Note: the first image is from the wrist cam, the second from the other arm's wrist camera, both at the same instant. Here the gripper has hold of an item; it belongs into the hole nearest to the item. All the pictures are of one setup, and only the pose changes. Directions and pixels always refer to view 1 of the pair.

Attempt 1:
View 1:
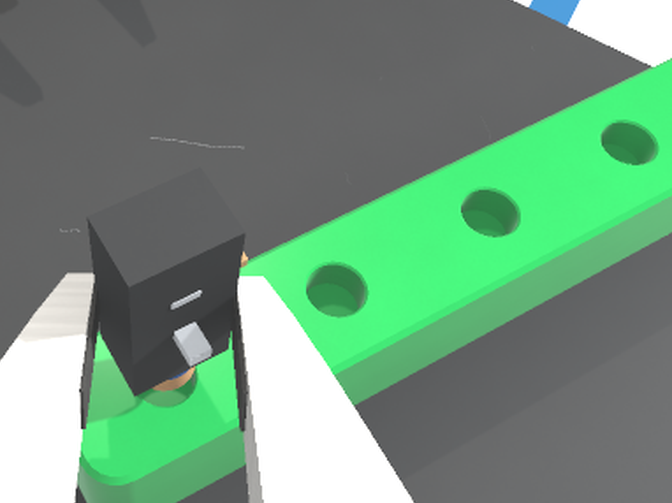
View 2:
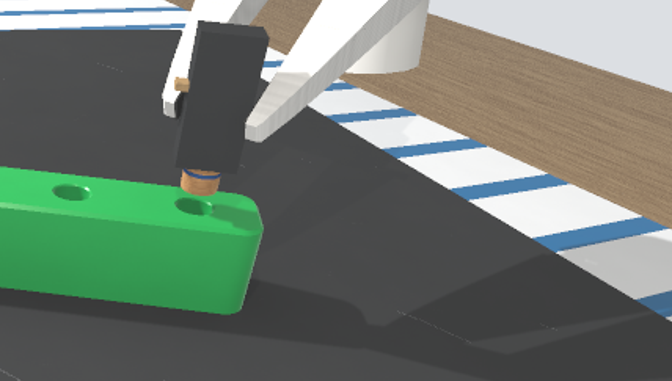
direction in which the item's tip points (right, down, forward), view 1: [-0.01, 0.55, 0.84]

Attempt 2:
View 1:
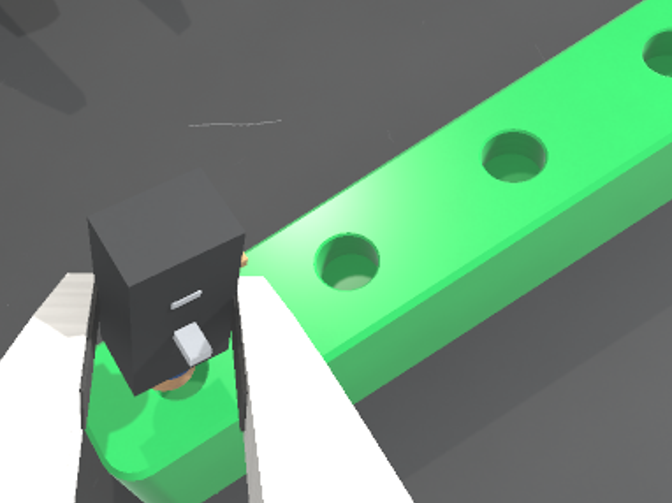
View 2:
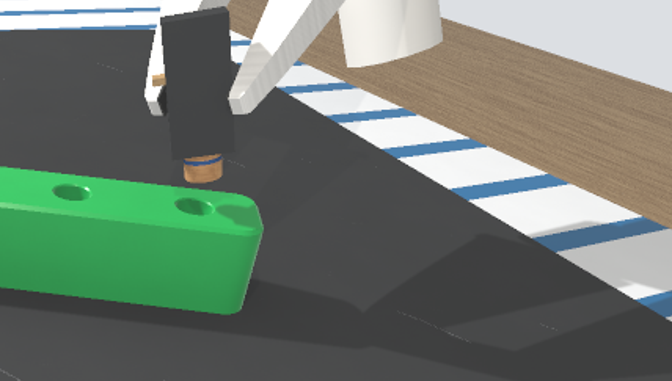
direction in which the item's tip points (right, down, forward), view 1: [-0.01, 0.55, 0.84]

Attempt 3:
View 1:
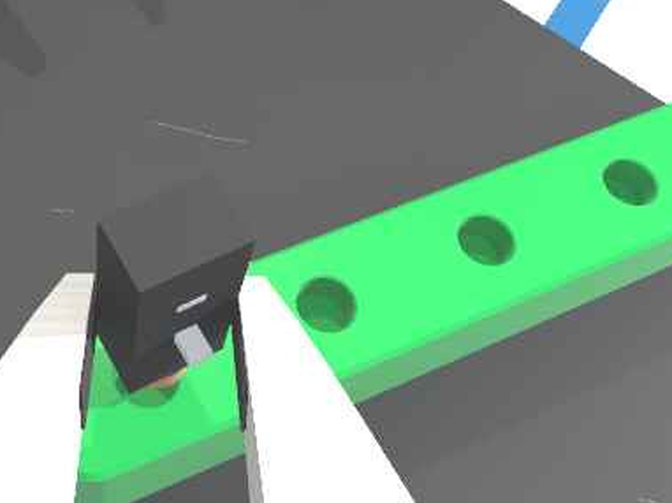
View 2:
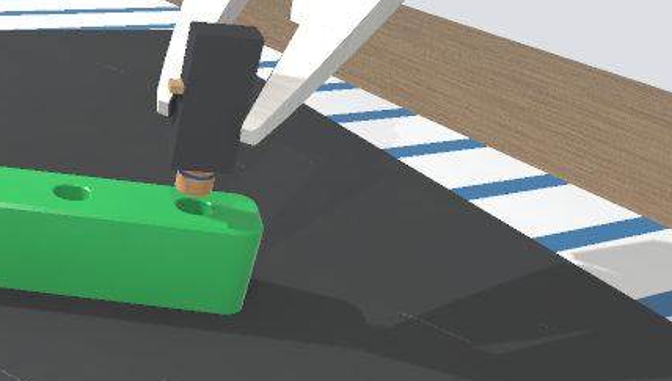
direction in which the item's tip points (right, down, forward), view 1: [-0.07, 0.52, 0.85]

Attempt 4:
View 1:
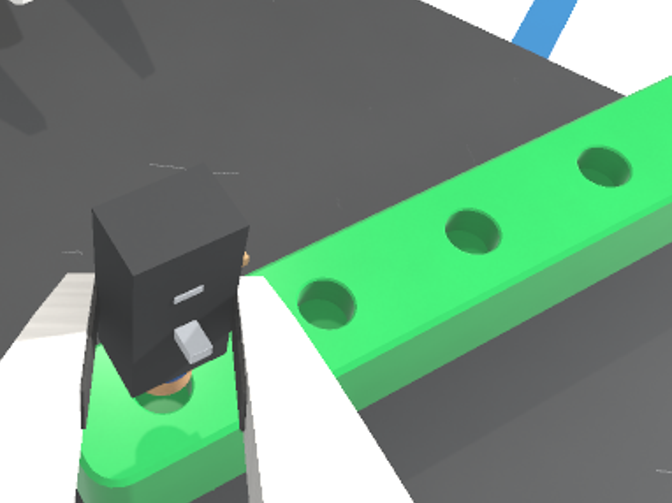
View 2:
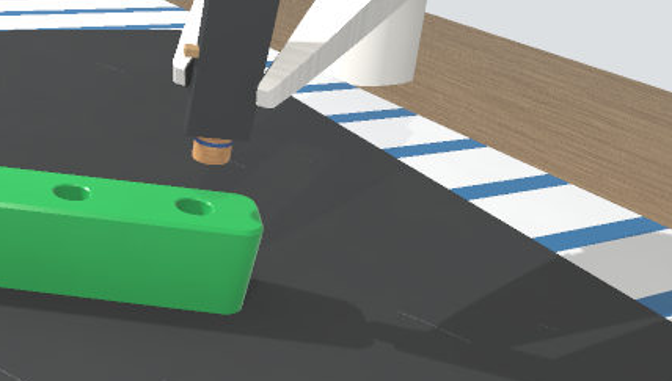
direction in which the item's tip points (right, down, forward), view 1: [-0.03, 0.59, 0.81]

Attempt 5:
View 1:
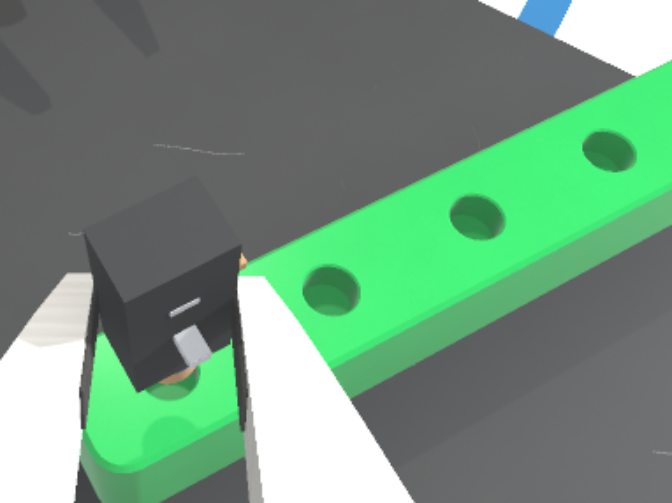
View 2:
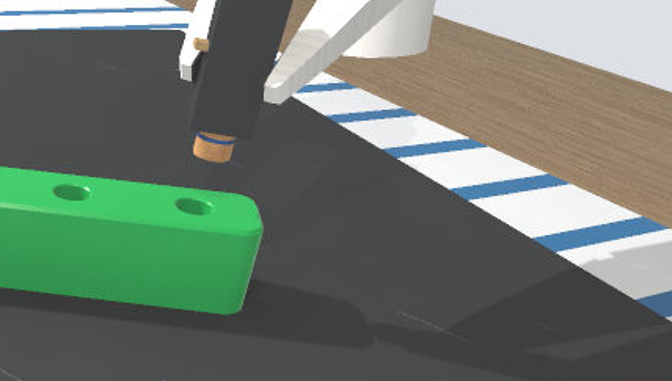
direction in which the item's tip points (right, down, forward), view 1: [0.02, 0.48, 0.88]
